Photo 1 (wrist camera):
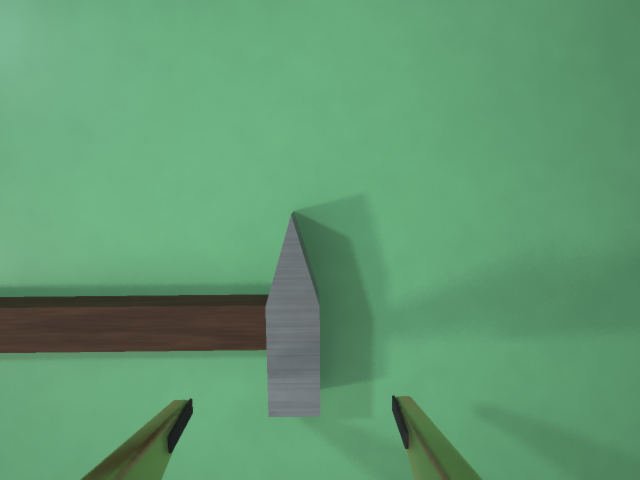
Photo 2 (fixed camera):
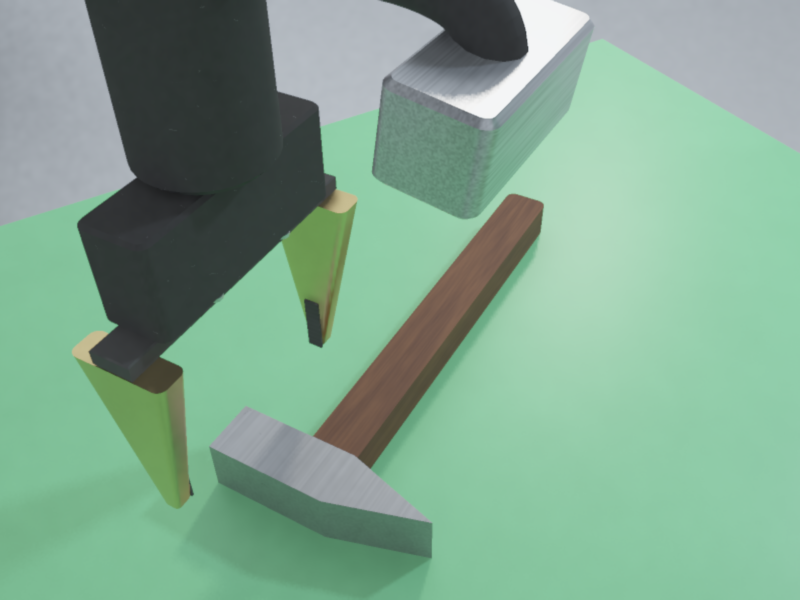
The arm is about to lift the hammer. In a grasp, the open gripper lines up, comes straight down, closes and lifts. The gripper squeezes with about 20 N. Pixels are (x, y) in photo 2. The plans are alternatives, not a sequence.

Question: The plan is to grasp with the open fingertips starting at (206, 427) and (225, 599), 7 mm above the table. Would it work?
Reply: No

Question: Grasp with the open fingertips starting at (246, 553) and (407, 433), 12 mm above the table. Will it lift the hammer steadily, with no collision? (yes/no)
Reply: yes

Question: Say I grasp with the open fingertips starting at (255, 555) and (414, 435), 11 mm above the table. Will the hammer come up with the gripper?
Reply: Yes.

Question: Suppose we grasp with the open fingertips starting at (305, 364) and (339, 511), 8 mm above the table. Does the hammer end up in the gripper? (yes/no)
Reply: no

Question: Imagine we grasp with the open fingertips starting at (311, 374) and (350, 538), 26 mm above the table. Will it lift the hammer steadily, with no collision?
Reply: No
